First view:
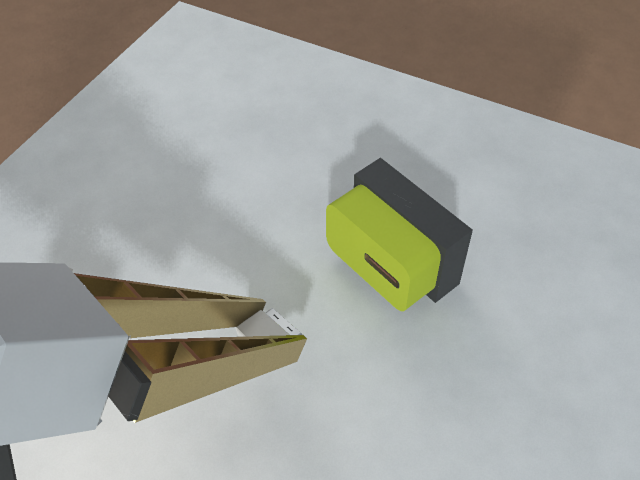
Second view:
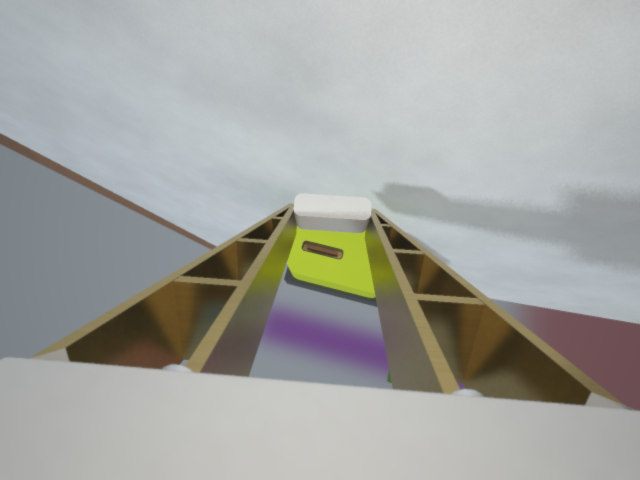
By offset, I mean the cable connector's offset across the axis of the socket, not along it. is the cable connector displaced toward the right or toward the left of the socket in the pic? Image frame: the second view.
toward the right
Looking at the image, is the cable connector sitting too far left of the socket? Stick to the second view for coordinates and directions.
No
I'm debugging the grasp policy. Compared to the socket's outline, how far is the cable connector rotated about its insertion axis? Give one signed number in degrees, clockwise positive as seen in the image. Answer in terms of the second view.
-10°
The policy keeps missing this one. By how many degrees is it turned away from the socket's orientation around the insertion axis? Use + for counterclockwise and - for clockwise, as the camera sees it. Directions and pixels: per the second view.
10°
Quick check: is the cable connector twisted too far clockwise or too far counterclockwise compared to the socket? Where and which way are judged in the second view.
counterclockwise
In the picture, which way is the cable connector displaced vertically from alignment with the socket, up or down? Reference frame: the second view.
Down
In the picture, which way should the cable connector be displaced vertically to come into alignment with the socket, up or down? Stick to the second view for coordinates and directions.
Up
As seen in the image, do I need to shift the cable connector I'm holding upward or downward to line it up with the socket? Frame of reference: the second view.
upward
